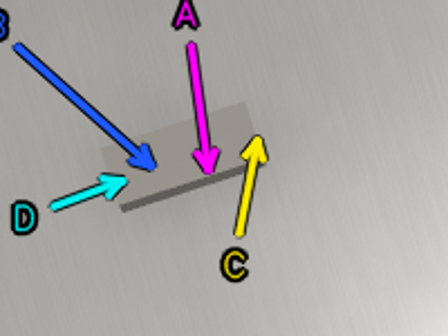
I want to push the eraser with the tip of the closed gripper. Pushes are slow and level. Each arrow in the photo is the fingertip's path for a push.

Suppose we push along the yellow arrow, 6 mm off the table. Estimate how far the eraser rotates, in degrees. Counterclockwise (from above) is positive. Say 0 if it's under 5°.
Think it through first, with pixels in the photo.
The push goes from [239, 233] to [257, 140].
In the photo, it goes mostly up.
The center of mass is at [183, 157].
The push's line passes right of the center of mass.
Pushing up, right of the center of mass, turns it counterclockwise.
Answer: 28
